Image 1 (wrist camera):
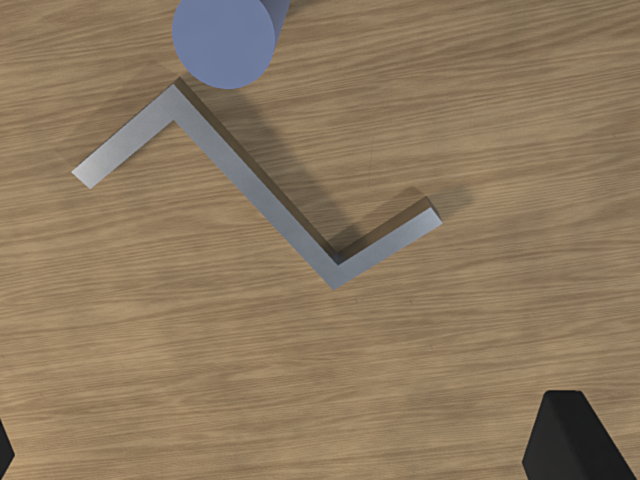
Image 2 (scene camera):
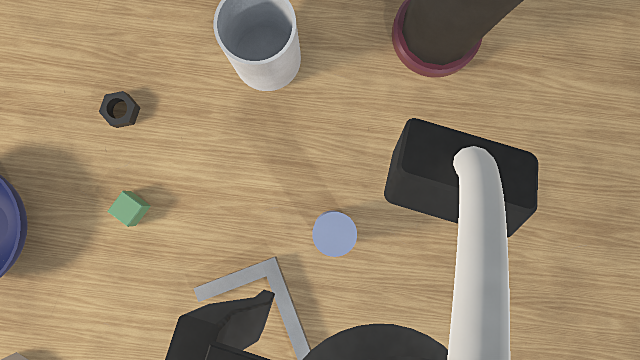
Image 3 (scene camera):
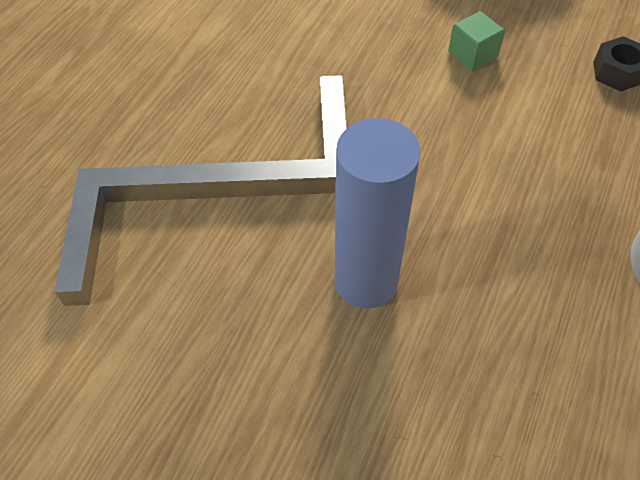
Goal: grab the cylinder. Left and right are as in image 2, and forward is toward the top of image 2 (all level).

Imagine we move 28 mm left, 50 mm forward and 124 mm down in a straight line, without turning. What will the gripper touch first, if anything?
Nothing
